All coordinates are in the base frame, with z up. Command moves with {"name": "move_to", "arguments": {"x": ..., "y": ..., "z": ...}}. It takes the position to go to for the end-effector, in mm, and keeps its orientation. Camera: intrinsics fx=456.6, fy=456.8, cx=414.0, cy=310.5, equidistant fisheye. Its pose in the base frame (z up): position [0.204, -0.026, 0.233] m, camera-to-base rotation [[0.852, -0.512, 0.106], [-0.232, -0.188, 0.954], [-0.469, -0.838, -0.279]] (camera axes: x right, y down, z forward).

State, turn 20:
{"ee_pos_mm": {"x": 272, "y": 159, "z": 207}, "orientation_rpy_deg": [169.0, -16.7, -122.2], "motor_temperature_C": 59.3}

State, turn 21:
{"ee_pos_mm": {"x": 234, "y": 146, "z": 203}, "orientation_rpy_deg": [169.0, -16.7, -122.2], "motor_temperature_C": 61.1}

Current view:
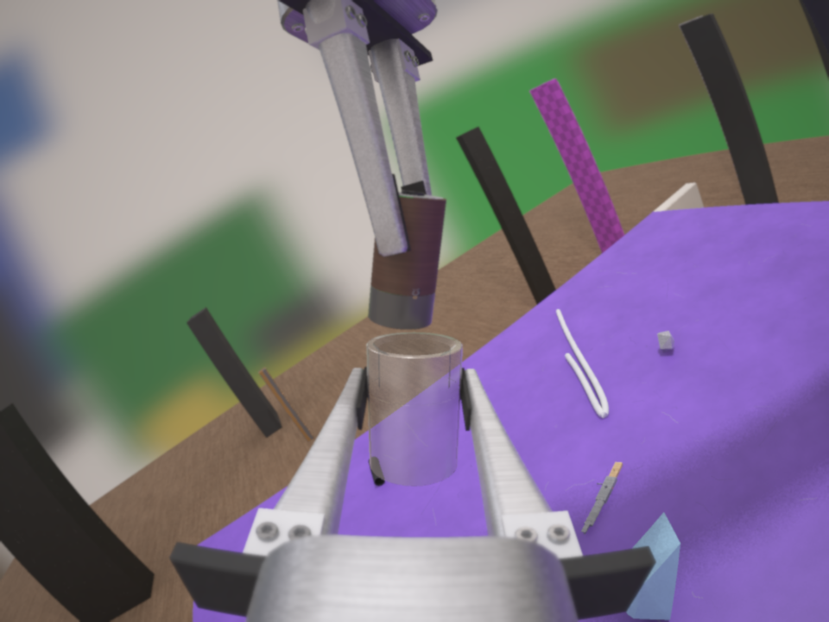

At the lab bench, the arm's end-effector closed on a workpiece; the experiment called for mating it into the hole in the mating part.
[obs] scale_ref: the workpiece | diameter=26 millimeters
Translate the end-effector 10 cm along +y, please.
{"name": "move_to", "arguments": {"x": 234, "y": 246, "z": 203}}
